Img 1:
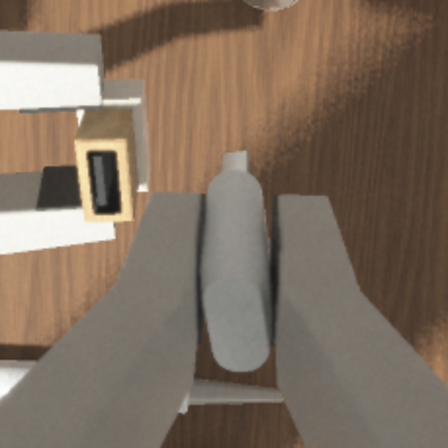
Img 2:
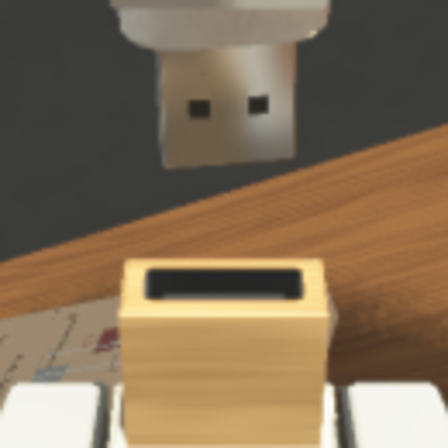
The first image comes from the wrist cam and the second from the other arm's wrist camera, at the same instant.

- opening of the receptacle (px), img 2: (223, 283)
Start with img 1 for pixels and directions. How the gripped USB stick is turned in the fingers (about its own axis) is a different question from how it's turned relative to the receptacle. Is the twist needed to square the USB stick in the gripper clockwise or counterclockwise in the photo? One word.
clockwise
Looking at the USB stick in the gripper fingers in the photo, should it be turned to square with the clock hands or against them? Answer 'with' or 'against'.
with
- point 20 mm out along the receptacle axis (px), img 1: (89, 248)
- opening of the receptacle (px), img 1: (104, 183)
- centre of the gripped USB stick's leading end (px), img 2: (226, 153)
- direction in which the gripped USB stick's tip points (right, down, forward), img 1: [0.01, -0.51, 0.86]
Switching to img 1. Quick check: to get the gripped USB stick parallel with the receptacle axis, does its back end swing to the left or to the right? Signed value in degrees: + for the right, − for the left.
3
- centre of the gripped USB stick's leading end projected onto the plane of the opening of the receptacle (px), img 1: (239, 181)
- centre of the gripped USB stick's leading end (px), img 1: (239, 182)
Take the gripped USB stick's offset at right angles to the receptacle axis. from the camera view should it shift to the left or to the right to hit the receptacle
to the left
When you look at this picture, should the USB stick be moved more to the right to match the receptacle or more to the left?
left
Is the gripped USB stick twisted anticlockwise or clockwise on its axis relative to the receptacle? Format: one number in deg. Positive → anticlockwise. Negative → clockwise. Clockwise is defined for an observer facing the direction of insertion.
7
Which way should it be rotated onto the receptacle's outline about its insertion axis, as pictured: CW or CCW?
CW
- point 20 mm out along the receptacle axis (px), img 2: (223, 36)
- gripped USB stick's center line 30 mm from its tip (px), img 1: (237, 284)
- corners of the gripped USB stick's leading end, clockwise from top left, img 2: (159, 147), (286, 138), (294, 160), (164, 170)
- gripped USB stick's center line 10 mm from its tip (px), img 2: (225, 50)
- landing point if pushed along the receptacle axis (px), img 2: (226, 157)
